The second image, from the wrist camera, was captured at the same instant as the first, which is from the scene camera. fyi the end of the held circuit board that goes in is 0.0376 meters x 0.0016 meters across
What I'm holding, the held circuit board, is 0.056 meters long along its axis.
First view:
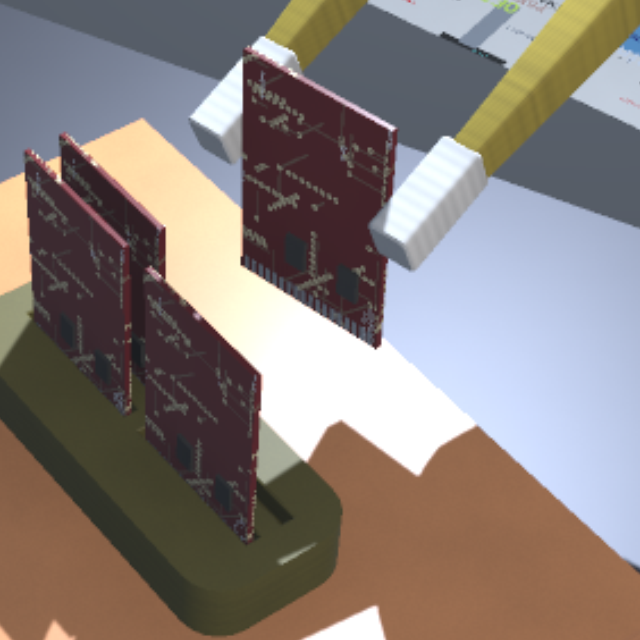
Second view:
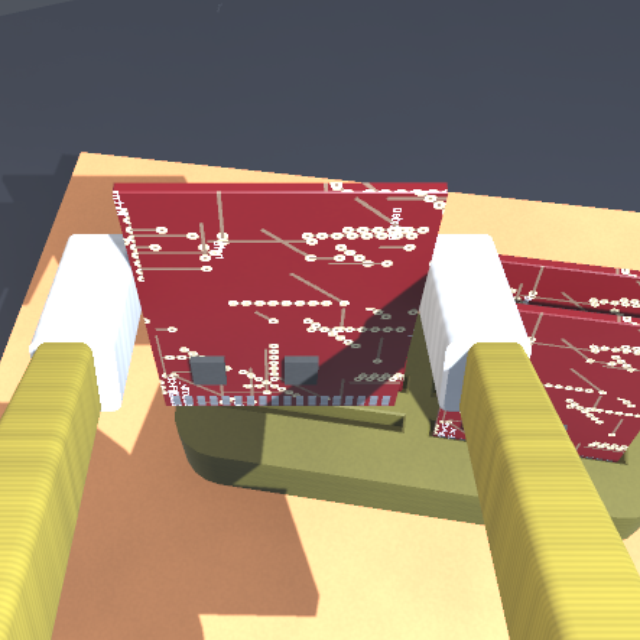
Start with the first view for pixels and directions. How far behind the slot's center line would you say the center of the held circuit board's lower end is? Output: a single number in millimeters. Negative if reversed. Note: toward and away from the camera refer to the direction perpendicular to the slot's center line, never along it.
10.3
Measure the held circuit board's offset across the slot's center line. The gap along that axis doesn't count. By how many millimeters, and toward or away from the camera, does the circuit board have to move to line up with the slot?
10.3 mm toward the camera.
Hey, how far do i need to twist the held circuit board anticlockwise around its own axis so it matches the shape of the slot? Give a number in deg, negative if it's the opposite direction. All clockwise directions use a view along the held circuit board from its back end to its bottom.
-10
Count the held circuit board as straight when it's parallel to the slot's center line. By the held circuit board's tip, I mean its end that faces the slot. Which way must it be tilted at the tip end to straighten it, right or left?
left
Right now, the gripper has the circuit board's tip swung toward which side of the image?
Right
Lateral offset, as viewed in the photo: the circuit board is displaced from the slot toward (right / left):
Right
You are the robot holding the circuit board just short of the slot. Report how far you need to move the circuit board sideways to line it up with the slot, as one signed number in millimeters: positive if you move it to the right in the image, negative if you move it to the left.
-14.6 mm
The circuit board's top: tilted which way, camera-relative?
Away from the camera.
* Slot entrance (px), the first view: (231, 463)
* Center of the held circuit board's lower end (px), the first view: (309, 305)
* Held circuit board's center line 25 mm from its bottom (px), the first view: (313, 213)
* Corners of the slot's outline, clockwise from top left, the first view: (172, 412), (185, 405), (293, 516), (280, 524)
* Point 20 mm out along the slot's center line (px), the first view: (234, 402)
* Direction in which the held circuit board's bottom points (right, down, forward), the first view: [0.01, 0.69, 0.73]
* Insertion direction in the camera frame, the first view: [-0.02, 0.66, 0.75]
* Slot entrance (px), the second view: (310, 409)
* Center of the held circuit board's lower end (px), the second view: (280, 401)
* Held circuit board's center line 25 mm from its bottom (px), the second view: (280, 326)
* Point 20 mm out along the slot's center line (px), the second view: (308, 365)
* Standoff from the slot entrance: 40.2 mm
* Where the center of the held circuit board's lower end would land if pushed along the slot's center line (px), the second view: (288, 487)
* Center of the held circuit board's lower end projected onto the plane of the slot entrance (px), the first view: (299, 432)
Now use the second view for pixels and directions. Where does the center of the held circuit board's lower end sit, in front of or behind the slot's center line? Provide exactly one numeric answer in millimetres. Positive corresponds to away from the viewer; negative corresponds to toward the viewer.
-17.0
